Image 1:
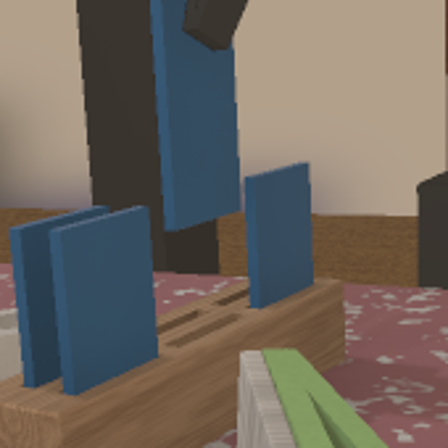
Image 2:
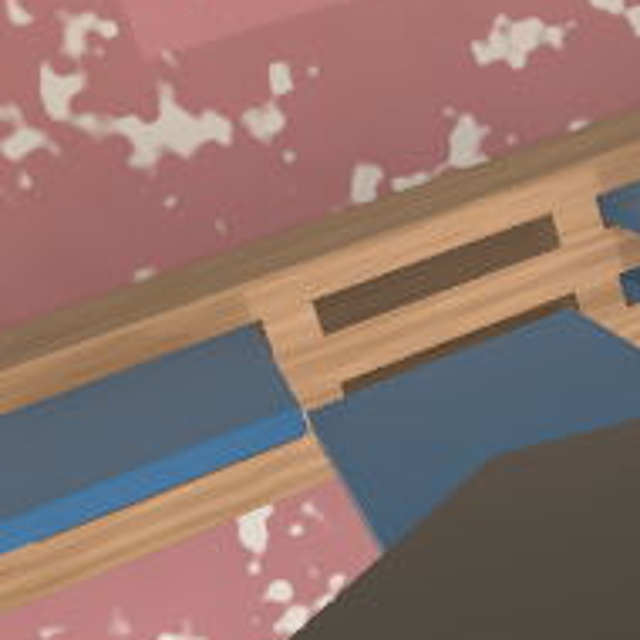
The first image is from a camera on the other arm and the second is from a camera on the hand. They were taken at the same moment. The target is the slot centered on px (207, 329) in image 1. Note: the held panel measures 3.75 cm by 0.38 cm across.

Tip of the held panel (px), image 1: (204, 220)
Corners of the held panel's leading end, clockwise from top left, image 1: (165, 230), (231, 210), (241, 210), (175, 231)
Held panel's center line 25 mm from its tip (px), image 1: (200, 138)
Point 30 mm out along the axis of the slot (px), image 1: (201, 232)
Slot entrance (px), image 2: (440, 272)
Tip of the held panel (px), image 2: (446, 370)
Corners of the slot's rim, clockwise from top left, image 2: (311, 300), (551, 212), (561, 246), (323, 336)
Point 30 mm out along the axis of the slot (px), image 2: (495, 312)
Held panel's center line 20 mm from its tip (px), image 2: (488, 411)
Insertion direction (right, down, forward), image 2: [-0.37, -0.13, 0.92]
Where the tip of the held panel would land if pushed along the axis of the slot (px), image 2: (395, 320)
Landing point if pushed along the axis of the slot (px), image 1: (210, 321)
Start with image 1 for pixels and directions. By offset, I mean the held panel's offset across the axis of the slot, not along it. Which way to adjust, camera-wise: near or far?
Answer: Near.
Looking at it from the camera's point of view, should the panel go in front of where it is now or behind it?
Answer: front
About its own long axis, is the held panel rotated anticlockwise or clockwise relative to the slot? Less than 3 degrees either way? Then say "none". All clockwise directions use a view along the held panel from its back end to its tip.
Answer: none
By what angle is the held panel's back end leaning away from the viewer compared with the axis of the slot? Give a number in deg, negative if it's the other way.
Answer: 0.0
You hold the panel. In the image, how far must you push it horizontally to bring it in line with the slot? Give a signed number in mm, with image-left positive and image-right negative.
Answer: +1 mm
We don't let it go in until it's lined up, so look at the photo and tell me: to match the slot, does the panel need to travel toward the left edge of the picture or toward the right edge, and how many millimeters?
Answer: Toward the left edge, 1 mm
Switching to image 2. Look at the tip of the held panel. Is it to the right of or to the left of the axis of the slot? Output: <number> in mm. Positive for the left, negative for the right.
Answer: 7
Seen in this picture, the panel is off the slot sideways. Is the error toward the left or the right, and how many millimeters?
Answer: Toward the left, 7 mm
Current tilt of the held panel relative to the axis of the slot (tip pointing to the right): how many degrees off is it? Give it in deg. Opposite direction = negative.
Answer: 0.0
